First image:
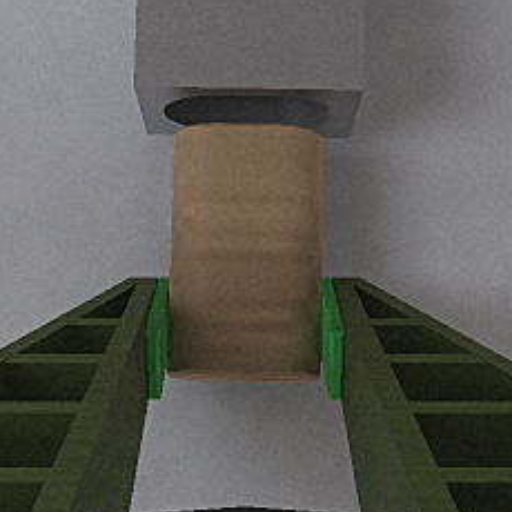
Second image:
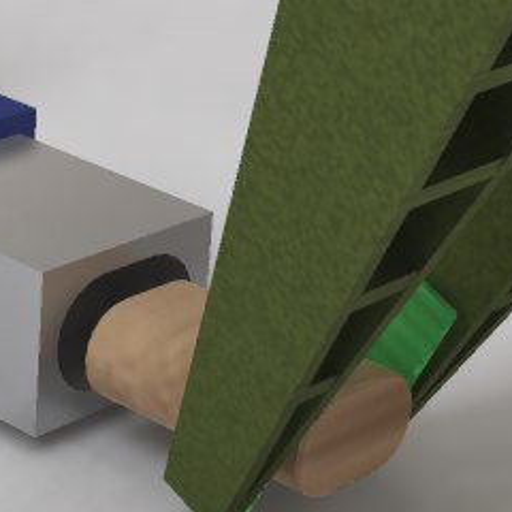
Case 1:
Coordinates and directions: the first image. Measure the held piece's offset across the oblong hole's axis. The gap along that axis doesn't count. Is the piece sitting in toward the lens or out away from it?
out
